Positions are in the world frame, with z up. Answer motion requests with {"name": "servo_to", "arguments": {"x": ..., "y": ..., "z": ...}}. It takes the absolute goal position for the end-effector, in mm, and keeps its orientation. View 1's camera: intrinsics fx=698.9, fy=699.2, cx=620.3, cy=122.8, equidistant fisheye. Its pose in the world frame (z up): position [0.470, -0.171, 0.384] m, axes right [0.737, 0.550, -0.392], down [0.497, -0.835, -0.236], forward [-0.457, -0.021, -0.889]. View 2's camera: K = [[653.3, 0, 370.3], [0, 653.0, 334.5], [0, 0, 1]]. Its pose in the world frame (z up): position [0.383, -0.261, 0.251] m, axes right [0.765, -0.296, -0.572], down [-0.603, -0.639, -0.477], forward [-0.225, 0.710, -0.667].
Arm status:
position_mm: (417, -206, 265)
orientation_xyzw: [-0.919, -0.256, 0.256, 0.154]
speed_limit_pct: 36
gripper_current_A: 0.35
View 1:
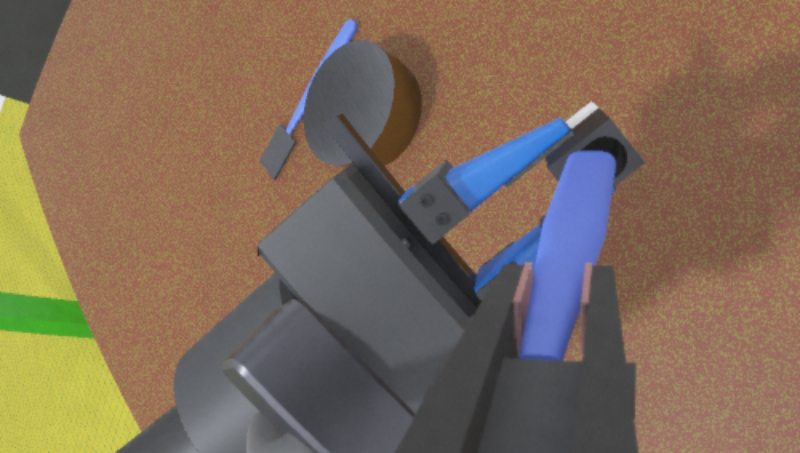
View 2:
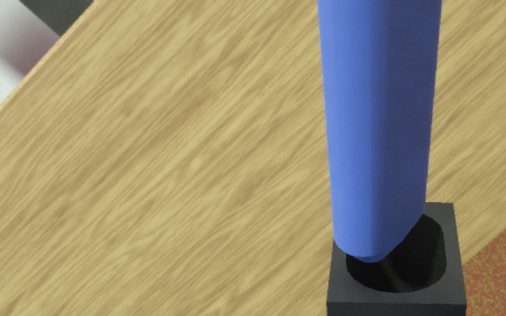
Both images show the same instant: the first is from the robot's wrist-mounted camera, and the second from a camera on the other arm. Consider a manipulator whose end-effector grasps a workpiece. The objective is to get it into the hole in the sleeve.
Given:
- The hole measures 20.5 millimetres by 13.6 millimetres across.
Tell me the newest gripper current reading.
0.35 A
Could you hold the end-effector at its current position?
{"name": "servo_to", "arguments": {"x": 417, "y": -206, "z": 265}}
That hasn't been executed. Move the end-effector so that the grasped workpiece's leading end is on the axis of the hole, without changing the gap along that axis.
{"name": "servo_to", "arguments": {"x": 419, "y": -207, "z": 264}}
